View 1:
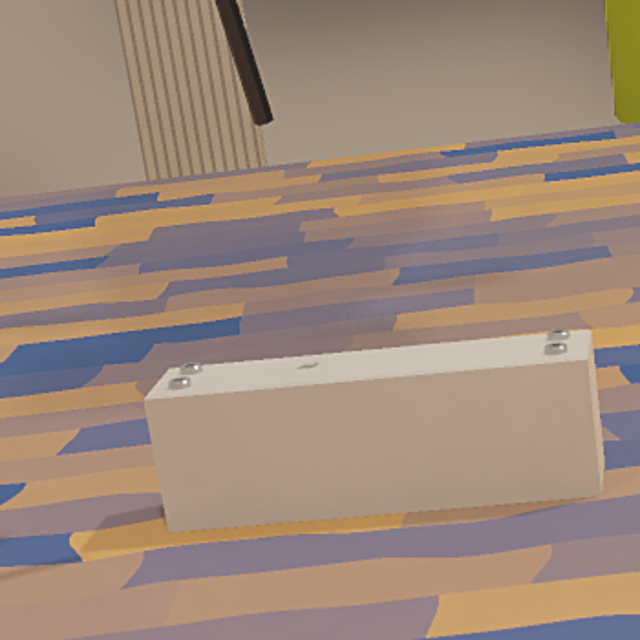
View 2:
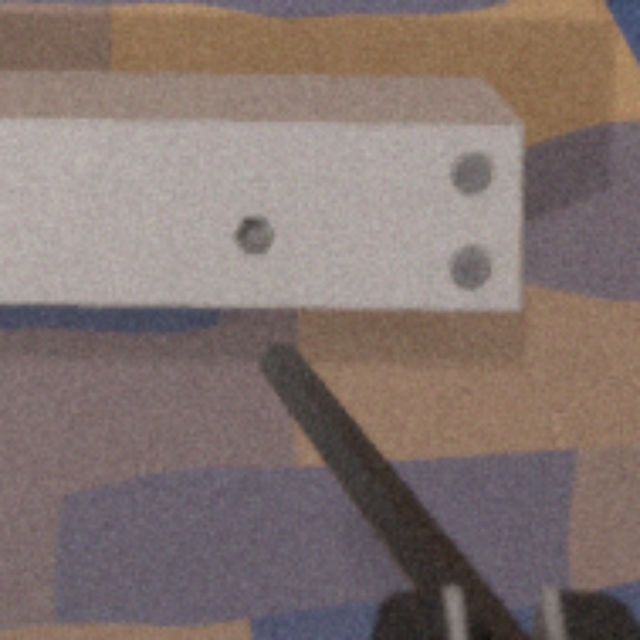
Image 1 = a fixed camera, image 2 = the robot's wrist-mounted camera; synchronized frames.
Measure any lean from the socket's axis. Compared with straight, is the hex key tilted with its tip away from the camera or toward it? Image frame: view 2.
It's tilted with its tip away from the camera.
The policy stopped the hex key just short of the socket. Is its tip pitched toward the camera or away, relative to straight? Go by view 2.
Its tip is pitched away from the camera.
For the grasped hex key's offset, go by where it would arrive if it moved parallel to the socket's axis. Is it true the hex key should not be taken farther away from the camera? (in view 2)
No
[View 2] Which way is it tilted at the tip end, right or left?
left
